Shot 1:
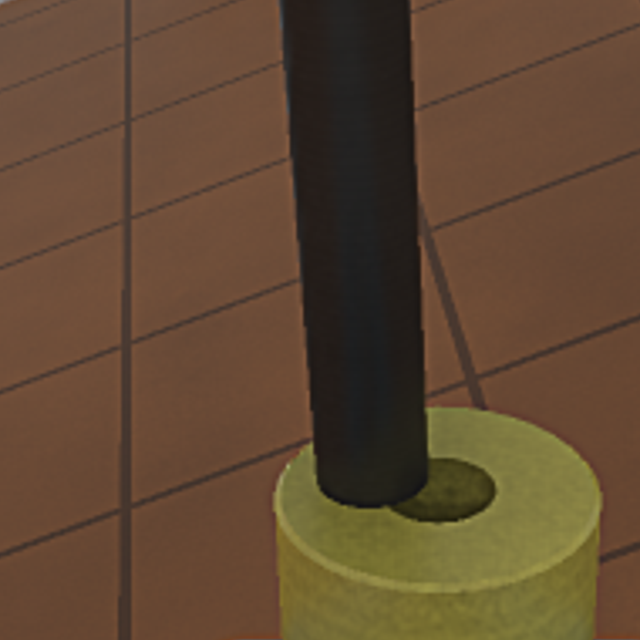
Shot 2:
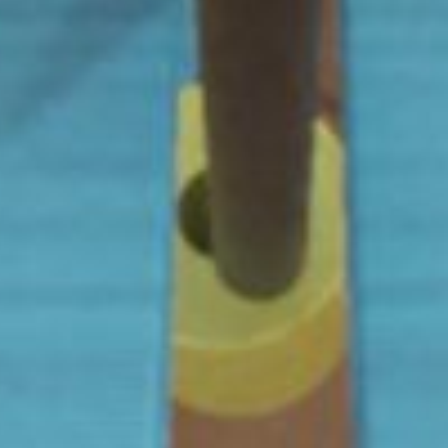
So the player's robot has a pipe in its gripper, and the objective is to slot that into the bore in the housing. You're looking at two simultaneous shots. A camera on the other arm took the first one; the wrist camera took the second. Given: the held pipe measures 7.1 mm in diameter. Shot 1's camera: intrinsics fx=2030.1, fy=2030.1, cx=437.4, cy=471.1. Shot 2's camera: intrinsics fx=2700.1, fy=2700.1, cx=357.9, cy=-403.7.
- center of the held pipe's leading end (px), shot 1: [372, 475]
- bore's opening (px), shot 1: [437, 489]
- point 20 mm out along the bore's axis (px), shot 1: [437, 198]
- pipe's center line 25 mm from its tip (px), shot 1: [350, 106]
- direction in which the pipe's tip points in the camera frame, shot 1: [0.03, 0.83, 0.56]
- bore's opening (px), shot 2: [224, 211]
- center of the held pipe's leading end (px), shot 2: [260, 253]
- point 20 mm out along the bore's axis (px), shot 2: [211, 141]
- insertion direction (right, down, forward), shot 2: [0.00, 0.45, 0.89]
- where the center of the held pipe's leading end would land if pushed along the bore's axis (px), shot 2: [260, 254]
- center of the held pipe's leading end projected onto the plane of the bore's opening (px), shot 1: [372, 479]
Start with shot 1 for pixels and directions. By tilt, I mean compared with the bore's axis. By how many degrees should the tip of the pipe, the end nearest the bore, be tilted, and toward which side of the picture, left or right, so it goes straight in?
2° to the left
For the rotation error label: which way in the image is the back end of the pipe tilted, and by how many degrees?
Left, 2°
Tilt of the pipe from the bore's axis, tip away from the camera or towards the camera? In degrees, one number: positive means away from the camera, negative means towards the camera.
+1
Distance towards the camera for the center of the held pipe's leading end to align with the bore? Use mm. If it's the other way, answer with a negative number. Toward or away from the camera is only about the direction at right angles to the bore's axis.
+1.2
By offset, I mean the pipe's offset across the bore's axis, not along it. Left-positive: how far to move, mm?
-4.1 mm
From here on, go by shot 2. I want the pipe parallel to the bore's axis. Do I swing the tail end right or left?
left
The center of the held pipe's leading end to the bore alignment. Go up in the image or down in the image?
up
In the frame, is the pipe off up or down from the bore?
down
